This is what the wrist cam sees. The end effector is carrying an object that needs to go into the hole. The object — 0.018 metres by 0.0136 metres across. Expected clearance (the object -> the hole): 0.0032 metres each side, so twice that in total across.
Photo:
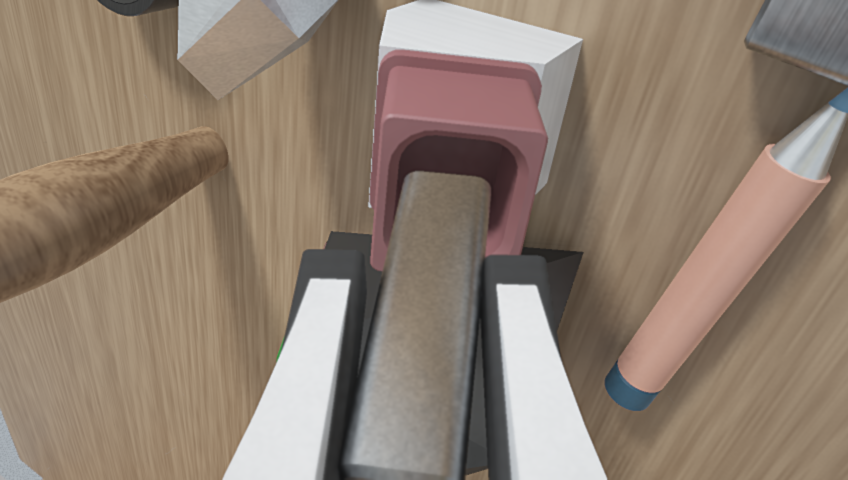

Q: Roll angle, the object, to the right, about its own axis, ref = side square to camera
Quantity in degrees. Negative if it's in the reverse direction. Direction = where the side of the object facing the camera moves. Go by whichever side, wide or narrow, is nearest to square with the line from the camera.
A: -4
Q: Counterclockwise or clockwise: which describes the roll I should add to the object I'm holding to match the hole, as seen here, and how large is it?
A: Clockwise, 5°.
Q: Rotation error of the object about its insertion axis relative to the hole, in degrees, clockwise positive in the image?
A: -5
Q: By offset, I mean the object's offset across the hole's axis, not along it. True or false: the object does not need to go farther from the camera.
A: False
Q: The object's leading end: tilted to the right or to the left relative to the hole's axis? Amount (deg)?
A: Right, 8 degrees
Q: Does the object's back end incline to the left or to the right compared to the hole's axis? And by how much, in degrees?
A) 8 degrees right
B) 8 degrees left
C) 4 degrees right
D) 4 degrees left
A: B
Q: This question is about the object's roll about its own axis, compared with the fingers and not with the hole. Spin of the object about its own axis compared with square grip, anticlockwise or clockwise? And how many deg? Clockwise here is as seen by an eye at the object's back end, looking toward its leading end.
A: Anticlockwise, 1 degree
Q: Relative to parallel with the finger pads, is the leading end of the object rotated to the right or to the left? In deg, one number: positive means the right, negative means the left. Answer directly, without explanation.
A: 6
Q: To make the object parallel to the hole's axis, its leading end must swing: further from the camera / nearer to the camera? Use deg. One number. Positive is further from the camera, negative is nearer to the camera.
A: 11
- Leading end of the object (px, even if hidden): (446, 212)
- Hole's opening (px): (453, 206)
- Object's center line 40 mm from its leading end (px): (410, 442)
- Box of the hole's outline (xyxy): [392, 140, 517, 265]
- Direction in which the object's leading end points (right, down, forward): [0.13, -0.72, 0.68]
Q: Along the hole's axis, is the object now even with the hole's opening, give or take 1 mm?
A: No
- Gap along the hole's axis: 5 mm
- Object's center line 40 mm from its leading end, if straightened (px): (452, 405)
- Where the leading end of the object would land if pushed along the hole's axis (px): (445, 195)
